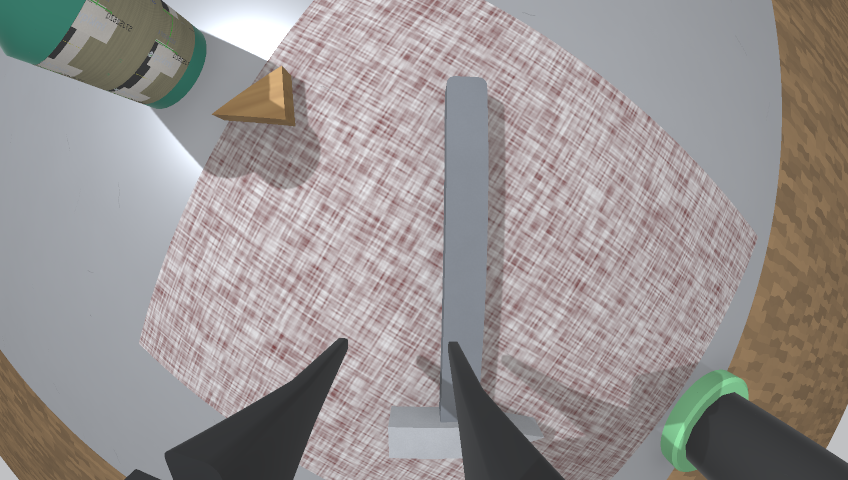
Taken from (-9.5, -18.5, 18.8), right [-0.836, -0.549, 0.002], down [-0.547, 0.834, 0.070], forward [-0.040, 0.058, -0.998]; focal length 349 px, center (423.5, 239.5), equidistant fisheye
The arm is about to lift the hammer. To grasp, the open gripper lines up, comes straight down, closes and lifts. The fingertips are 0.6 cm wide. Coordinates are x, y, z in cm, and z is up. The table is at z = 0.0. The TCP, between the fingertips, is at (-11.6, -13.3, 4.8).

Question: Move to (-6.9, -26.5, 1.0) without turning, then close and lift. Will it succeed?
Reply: No

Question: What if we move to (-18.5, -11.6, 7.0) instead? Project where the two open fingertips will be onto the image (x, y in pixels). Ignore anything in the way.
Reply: (461, 471) and (557, 463)
